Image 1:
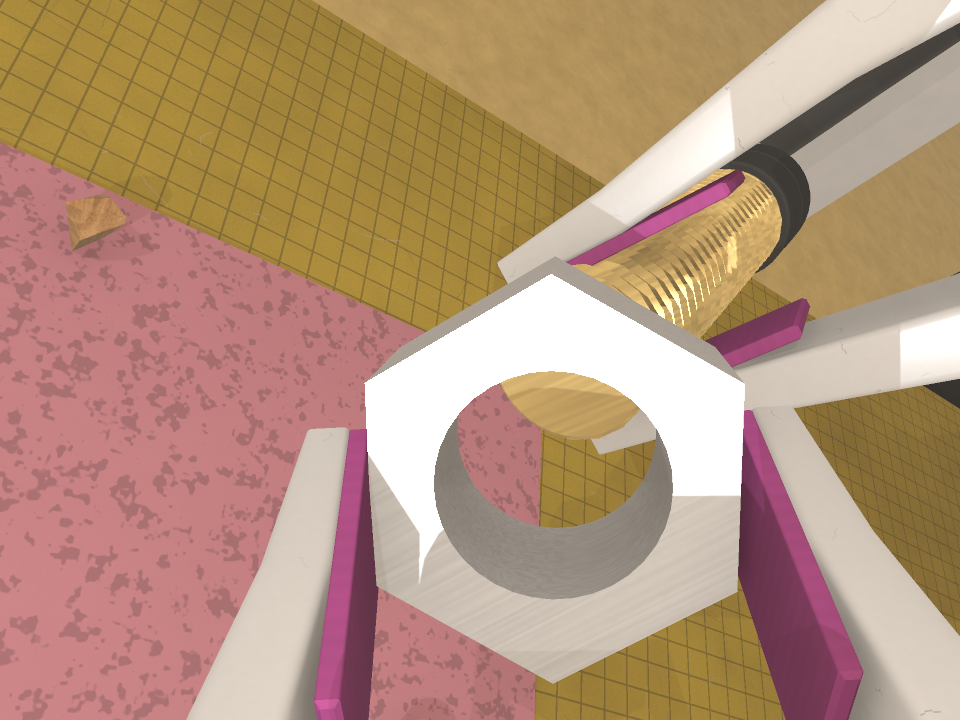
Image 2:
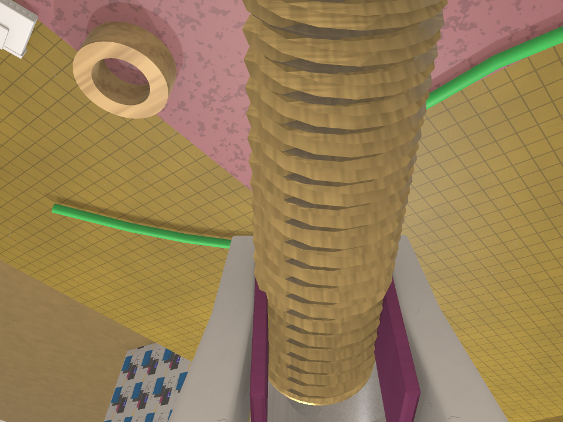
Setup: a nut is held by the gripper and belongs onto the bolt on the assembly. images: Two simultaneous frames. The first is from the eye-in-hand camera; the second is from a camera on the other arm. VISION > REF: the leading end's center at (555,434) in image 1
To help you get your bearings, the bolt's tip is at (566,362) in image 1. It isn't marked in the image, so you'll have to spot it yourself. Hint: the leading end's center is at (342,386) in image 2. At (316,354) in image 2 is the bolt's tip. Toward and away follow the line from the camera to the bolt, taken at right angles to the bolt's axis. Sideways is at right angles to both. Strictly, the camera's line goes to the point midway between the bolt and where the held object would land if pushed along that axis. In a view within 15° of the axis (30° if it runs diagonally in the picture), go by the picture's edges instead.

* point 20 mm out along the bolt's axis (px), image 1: (502,418)
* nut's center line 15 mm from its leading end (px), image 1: (553,471)
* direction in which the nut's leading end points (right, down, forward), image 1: [0.08, -0.19, 0.98]
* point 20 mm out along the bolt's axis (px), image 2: (313,404)
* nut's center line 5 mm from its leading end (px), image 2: (342,405)
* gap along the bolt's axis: 12 mm
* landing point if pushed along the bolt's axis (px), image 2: (346,355)
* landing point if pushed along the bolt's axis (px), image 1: (589,400)

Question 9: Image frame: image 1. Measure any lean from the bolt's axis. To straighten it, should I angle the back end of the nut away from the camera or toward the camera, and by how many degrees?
Away from the camera, 22 degrees

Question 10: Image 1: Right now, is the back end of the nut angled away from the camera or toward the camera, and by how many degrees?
Toward the camera, 22 degrees
